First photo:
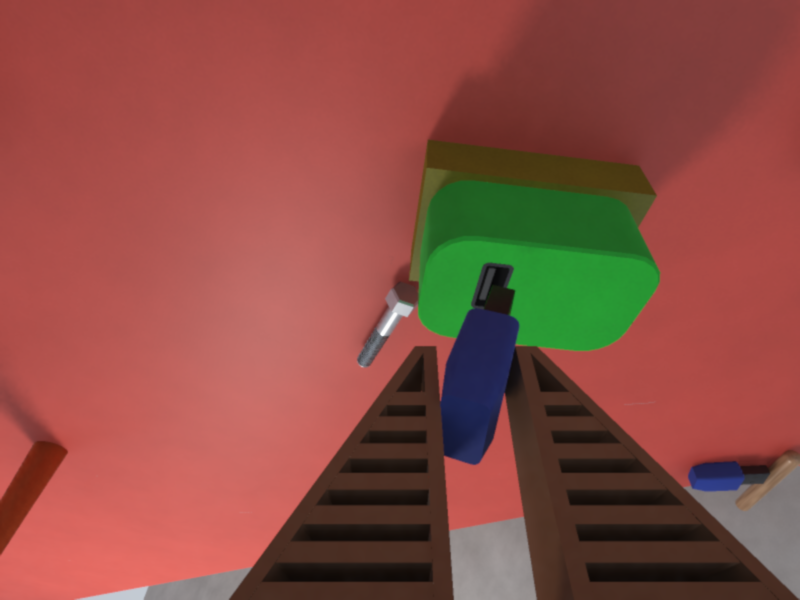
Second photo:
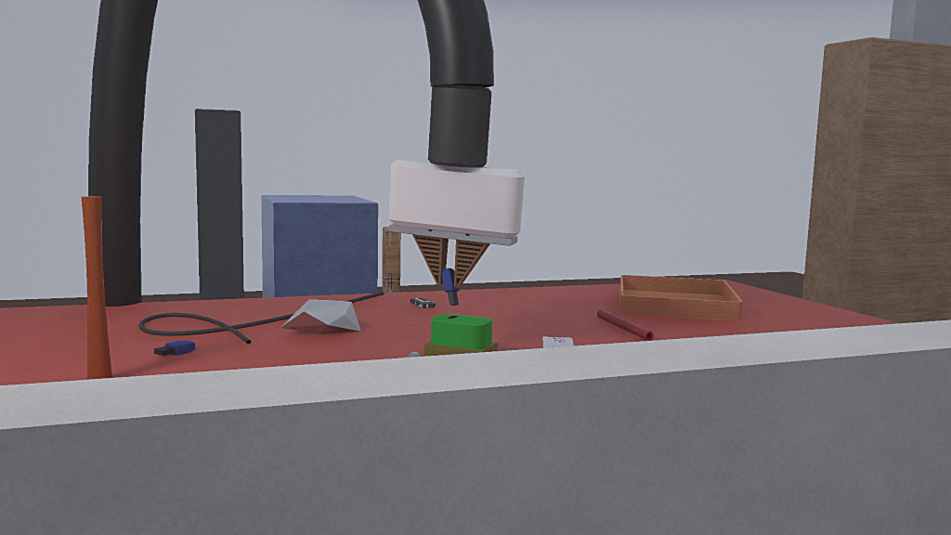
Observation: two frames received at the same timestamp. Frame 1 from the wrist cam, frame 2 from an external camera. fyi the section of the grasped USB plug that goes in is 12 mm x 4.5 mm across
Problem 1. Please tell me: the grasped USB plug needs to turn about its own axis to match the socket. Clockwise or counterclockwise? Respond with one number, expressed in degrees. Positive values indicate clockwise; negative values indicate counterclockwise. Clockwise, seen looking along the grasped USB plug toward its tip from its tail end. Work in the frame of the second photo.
6

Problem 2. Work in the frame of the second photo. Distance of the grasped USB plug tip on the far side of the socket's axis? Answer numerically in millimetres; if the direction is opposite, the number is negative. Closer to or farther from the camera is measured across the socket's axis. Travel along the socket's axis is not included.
3.0

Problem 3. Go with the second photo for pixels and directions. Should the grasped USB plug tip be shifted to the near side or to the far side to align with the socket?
Near side

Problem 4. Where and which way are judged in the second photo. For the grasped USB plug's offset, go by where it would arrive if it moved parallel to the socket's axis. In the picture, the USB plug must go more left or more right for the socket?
More left

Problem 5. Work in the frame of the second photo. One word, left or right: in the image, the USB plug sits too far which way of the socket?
right

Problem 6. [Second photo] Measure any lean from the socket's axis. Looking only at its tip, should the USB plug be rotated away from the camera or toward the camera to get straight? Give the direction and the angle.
Away from the camera, 18°

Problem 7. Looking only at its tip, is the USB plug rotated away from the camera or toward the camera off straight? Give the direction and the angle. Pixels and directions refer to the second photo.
Toward the camera, 18°

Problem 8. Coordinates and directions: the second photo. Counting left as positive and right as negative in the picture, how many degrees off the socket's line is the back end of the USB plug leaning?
11°

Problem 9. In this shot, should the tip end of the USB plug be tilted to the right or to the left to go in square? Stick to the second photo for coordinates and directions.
It should be tilted to the left.
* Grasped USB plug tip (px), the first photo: (499, 312)
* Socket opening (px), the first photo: (491, 287)
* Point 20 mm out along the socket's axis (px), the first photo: (499, 361)
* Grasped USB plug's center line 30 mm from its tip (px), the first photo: (464, 420)
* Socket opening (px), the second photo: (452, 317)
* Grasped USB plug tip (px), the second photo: (454, 304)
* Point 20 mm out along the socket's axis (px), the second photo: (453, 294)
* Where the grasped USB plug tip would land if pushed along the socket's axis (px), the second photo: (454, 316)
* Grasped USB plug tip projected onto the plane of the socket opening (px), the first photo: (494, 276)

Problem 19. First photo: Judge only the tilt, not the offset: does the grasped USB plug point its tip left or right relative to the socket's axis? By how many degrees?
Right, 13°

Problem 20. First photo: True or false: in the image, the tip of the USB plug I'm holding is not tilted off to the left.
True
